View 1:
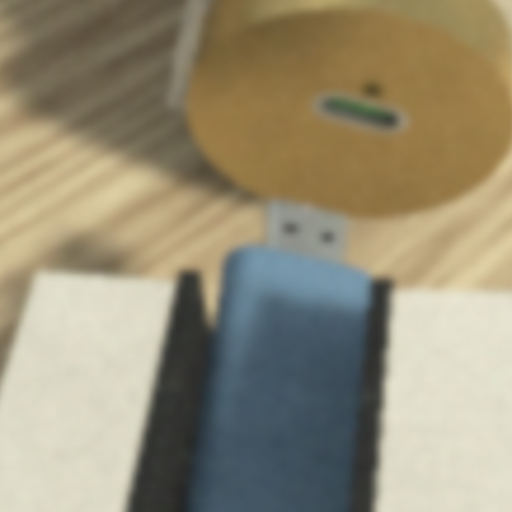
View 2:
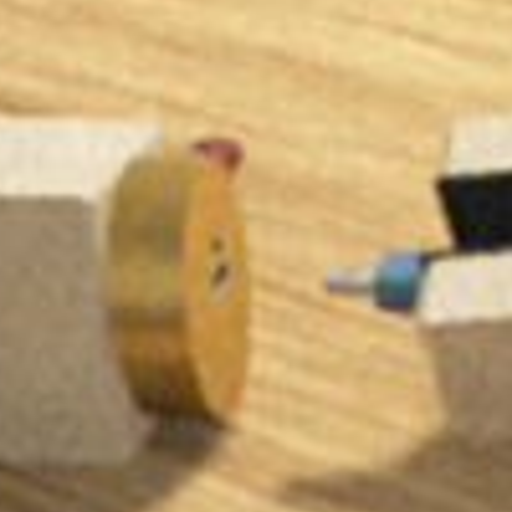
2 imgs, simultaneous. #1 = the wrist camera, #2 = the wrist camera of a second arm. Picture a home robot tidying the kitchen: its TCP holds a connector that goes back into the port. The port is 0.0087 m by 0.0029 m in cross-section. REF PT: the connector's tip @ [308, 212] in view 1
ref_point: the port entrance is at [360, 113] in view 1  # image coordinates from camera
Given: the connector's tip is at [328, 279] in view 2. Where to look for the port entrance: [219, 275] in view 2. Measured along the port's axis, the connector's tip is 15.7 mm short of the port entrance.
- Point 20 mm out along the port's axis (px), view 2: [367, 279]
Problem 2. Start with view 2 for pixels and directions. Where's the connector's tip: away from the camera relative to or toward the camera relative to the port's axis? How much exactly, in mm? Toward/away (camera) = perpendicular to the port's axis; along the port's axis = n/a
Toward, 5 mm
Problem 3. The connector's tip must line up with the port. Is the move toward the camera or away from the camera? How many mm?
Away, 5 mm
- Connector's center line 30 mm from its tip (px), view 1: [279, 485]
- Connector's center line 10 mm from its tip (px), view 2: [403, 281]
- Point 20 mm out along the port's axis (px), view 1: [347, 266]
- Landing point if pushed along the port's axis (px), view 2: [209, 276]
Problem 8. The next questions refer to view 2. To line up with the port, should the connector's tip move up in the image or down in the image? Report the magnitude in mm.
0 mm
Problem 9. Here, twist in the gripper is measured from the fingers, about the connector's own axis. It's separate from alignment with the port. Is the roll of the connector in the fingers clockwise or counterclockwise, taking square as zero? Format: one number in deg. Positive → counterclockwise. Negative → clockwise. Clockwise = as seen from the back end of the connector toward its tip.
-20
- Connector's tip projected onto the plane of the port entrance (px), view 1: [321, 93]
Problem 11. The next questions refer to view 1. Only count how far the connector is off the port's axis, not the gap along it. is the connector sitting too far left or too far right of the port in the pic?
too far left
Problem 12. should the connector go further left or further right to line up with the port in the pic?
further right
